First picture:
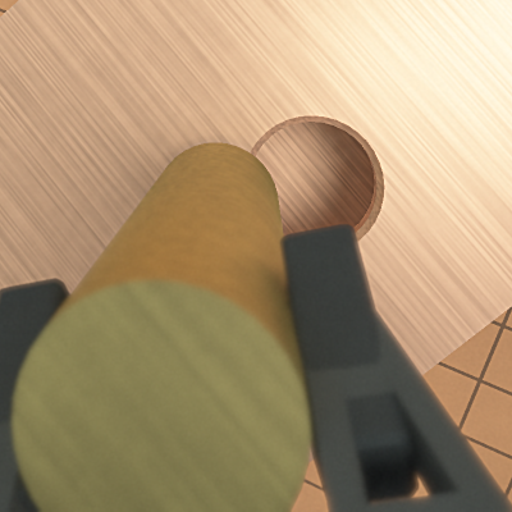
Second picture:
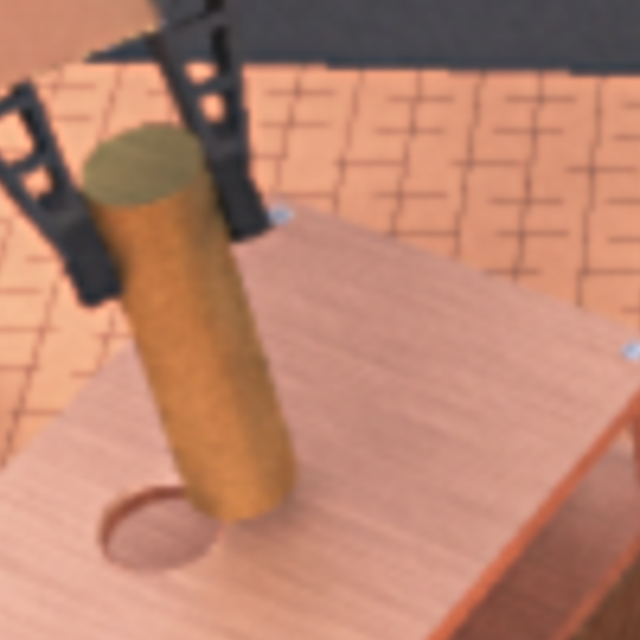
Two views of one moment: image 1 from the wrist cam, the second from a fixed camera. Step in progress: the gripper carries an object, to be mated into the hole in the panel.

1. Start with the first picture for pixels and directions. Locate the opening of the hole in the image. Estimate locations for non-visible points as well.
[312, 185]

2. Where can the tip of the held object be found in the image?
[216, 204]

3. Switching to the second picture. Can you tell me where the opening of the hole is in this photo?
[161, 524]

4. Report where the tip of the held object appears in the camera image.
[241, 478]

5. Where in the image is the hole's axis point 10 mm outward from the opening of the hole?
[149, 484]

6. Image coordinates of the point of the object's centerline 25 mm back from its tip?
[208, 373]

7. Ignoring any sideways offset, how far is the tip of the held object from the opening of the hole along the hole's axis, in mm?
2.3 mm

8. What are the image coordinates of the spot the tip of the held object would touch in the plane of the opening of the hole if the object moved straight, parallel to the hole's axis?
[244, 487]

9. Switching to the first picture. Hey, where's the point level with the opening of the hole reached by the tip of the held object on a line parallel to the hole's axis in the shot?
[217, 201]

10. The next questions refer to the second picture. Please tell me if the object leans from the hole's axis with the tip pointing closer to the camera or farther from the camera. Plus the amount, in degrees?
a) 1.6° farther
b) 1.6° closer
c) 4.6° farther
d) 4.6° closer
b

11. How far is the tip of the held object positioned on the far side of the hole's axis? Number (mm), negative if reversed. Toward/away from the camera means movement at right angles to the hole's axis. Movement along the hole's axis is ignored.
3.5

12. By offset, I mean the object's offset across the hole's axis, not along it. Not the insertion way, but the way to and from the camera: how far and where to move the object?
3.5 mm closer to the camera

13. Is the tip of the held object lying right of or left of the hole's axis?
right

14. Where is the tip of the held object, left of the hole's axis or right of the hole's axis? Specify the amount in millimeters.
15.3 mm right

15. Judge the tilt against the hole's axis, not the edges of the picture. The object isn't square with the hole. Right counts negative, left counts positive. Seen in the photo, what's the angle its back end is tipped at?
2.7°

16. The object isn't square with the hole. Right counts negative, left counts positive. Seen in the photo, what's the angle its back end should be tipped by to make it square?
-2.7°
